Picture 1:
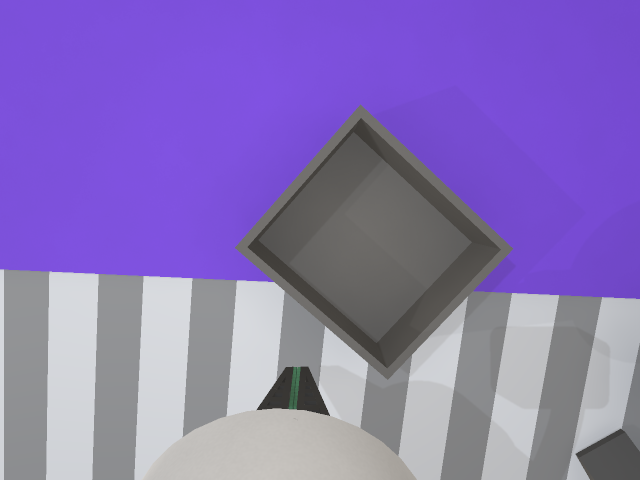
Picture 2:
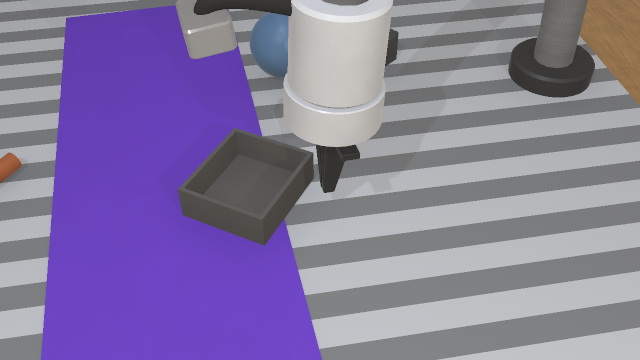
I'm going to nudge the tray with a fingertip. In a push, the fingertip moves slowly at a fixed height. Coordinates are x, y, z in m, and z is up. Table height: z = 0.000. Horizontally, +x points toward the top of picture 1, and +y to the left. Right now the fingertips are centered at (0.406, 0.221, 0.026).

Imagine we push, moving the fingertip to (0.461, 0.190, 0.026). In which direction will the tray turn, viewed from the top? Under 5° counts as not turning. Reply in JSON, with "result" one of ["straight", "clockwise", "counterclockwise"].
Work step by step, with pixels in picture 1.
The push goes from (297, 375) to (362, 264).
In picture 1, it goes mostly up.
The center of mass is at (367, 243). Projected to the push's height, it's at (372, 246).
The push's line passes through the center of mass.
Pushing up, through the center of mass, slides it with almost no turn.
Answer: {"result": "straight"}
